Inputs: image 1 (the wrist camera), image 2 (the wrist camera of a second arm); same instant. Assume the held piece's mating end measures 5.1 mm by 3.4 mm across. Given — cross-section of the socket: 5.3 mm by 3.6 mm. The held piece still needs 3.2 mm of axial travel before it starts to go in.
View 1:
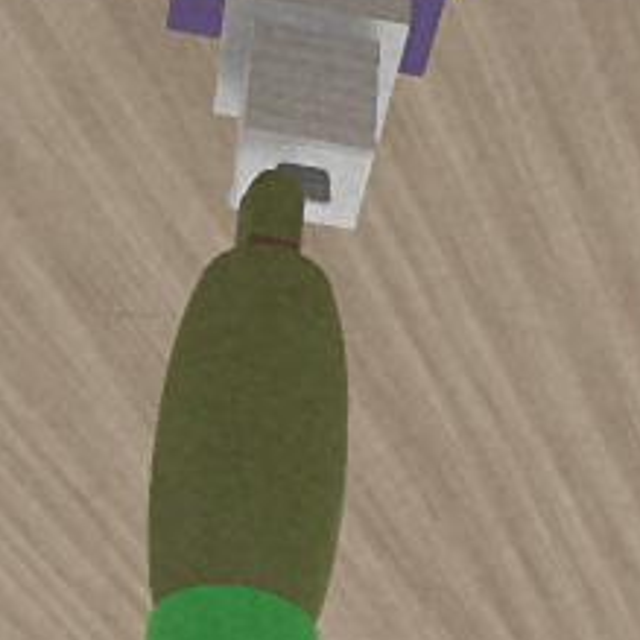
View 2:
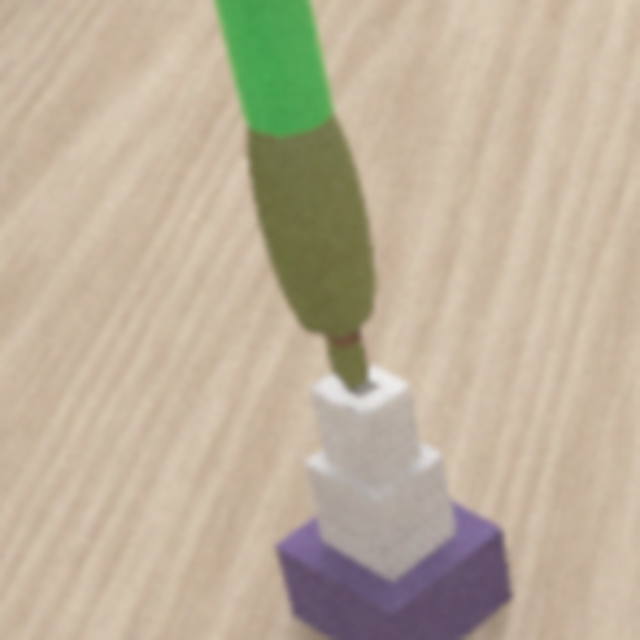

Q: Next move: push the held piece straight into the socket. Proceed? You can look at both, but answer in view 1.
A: No. Tilt the held piece's tail end 2° away from the camera, pivoting on its tip. Roll it 4° counterclockwise, as seen from its tail end. Move the held piece 1.8 mm right and 2.9 mm away from the camera. Then slide it straight in.
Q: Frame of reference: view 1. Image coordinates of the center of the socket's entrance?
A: [300, 183]
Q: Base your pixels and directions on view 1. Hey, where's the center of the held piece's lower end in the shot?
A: [277, 182]
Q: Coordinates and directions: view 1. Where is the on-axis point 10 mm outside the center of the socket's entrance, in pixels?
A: [293, 277]
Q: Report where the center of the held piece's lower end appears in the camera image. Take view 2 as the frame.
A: [351, 382]
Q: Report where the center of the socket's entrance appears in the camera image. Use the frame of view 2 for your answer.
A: [359, 385]
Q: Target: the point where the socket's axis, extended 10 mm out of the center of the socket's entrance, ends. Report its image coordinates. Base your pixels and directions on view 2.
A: [348, 325]
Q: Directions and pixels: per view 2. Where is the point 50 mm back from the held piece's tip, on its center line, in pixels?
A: [275, 55]
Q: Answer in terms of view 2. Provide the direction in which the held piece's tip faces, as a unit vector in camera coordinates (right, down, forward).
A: [0.02, 0.73, 0.68]
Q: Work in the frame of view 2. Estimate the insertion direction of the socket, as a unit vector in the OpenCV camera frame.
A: [0.01, 0.76, 0.65]
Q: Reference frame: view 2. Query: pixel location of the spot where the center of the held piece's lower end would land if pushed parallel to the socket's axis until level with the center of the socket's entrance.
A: [355, 401]
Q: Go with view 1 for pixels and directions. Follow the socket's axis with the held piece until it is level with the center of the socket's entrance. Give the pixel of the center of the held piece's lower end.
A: [279, 153]
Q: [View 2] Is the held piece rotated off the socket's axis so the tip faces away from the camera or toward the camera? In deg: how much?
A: away, 2°
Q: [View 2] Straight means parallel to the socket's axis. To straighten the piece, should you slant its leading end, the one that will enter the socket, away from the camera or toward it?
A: toward
